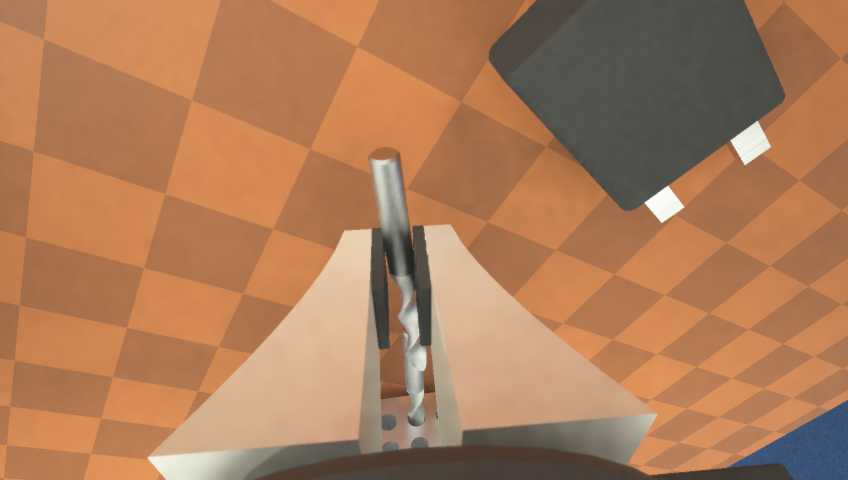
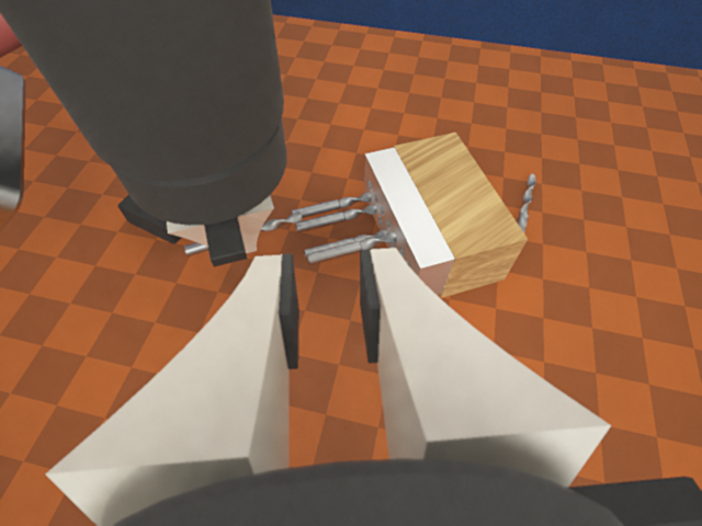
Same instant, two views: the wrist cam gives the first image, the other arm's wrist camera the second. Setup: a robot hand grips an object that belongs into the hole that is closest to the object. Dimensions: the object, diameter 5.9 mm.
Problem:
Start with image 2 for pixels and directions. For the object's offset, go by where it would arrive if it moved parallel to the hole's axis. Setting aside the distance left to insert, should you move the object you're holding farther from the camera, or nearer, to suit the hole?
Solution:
Nearer
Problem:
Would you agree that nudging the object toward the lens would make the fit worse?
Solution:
No
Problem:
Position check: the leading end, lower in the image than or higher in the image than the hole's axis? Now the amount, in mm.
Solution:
Lower, 0.4 mm
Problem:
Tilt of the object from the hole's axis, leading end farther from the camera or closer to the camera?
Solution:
Farther
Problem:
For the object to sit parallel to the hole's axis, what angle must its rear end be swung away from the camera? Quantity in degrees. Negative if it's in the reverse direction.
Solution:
2.5
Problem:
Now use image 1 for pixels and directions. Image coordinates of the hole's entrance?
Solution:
(420, 445)
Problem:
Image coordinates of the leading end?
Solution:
(417, 363)
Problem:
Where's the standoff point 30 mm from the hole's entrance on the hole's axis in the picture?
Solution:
(418, 395)
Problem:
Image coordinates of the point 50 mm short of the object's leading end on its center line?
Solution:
(393, 213)
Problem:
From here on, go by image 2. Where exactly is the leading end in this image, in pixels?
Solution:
(300, 216)
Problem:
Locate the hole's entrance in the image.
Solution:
(376, 197)
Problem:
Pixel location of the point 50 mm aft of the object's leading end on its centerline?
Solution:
(210, 243)
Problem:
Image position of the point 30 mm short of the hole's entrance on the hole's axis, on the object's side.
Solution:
(325, 209)
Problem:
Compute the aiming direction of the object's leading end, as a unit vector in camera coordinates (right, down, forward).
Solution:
[0.93, -0.31, 0.21]
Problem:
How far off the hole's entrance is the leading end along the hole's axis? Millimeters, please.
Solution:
43.8 mm
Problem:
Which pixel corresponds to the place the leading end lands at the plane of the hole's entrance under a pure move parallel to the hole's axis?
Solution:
(375, 198)
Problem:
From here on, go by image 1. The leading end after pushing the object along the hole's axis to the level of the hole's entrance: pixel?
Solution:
(420, 443)
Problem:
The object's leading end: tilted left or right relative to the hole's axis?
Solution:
Right
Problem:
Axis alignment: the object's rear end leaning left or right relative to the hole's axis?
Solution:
Left
